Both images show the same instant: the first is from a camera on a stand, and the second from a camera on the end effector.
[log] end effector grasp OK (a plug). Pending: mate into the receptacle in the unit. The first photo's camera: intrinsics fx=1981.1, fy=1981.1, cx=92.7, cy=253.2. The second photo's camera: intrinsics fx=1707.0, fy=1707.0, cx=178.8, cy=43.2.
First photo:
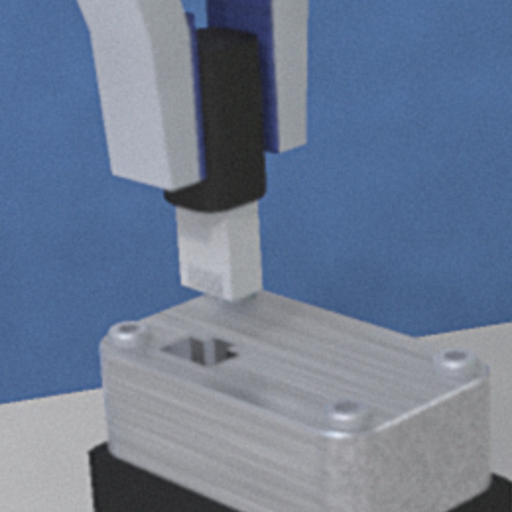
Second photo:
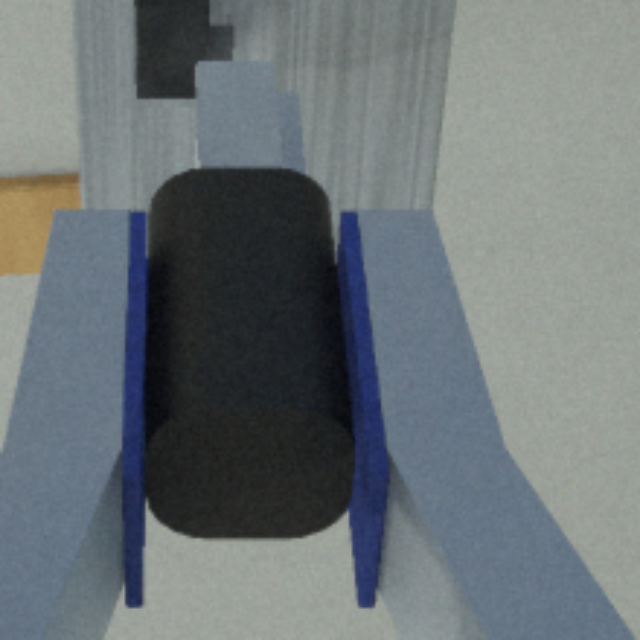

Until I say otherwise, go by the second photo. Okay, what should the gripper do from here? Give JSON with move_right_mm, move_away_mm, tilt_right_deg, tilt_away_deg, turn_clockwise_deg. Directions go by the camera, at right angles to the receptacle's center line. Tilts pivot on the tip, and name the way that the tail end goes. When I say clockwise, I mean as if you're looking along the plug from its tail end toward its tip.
{"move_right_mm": -5.4, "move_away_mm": -0.3, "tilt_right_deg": 0, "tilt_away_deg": 0, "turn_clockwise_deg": 0}

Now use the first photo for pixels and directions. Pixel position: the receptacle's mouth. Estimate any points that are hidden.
[199, 352]

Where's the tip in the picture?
[221, 287]

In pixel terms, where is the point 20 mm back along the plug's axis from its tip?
[213, 166]

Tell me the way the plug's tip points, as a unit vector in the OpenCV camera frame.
[0.08, 0.94, 0.34]

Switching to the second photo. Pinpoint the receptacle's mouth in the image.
[172, 47]

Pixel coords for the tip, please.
[234, 111]

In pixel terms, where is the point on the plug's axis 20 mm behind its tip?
[241, 271]

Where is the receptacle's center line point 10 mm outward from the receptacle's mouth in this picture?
[172, 115]

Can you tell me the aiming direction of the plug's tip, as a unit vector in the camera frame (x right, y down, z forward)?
[0.00, -0.59, 0.81]

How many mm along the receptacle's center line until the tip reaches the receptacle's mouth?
9.3 mm

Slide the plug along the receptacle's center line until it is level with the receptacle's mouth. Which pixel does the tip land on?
[231, 49]

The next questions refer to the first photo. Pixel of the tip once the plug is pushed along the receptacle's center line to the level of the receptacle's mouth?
[225, 342]
